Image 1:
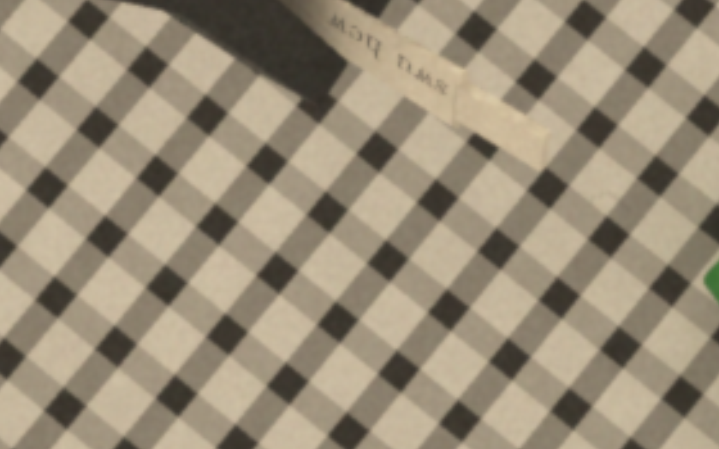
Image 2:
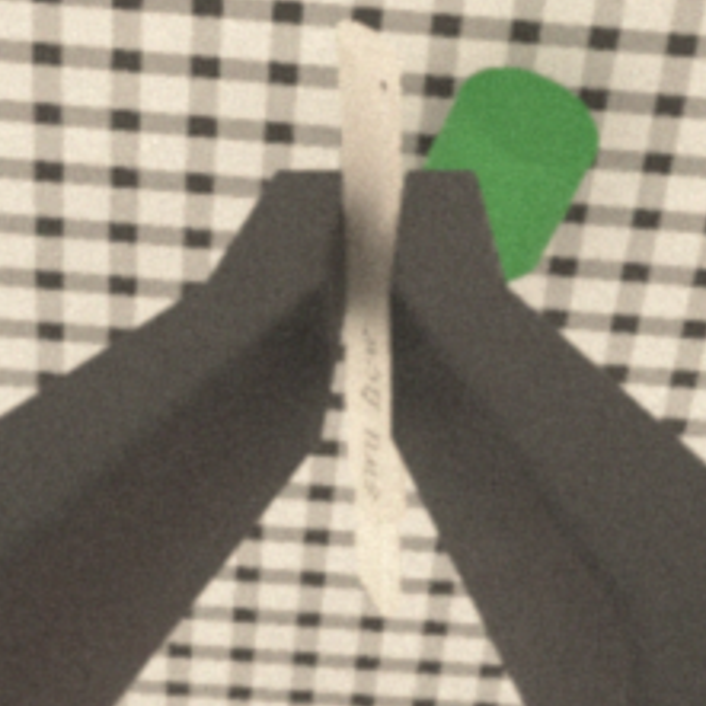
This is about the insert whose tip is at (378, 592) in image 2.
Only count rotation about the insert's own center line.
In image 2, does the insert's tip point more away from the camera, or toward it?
Away
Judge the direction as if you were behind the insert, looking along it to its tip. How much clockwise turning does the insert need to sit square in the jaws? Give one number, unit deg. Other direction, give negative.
26
